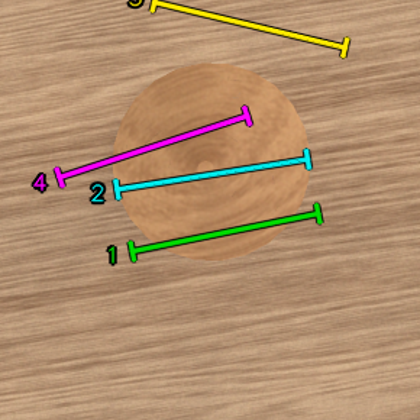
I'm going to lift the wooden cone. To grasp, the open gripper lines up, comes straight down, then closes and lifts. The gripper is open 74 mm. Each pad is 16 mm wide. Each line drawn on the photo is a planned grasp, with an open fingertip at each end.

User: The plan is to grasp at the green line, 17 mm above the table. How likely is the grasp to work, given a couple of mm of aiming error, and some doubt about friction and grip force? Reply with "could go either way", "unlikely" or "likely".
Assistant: unlikely
